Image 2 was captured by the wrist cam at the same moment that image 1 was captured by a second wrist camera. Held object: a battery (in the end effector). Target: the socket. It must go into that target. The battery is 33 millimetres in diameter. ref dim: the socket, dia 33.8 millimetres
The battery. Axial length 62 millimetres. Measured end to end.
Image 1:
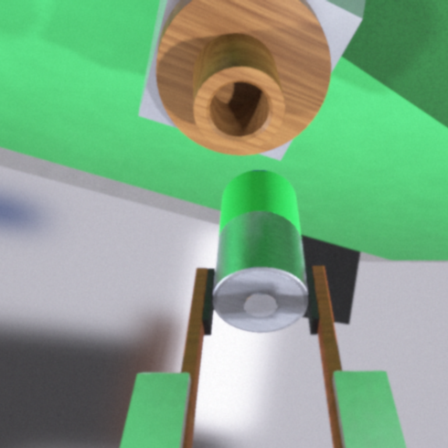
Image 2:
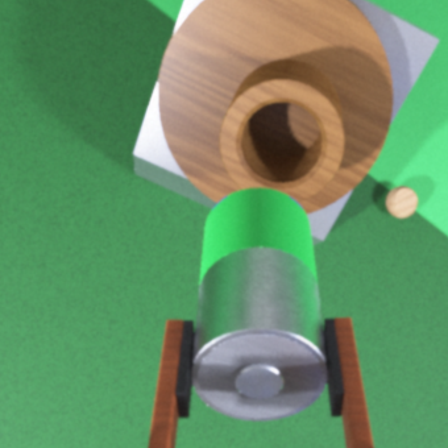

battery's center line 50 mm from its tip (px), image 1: [260, 281]
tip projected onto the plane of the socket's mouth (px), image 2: [273, 153]
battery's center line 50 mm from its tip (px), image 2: [259, 346]
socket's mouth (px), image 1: [239, 112]
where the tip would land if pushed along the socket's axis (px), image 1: [245, 106]
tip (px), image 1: [259, 202]
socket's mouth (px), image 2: [281, 145]
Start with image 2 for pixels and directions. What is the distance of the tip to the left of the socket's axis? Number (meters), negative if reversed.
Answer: 0.003
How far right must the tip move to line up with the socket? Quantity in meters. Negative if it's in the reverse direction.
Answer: 0.003
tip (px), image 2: [257, 233]
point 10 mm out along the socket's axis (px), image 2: [279, 153]
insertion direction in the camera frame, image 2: [0.09, -0.56, 0.82]
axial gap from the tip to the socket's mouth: 0.077 m
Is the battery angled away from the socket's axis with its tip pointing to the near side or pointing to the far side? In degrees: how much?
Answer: near side, 8°
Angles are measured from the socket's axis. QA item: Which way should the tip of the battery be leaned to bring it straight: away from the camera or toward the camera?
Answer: The tip should be leaned 8° away from the camera.
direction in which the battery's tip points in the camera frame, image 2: [0.00, -0.69, 0.72]
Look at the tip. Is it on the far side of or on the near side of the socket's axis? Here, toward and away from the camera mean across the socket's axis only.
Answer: far side
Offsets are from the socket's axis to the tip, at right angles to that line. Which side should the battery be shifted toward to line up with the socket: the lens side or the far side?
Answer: the lens side
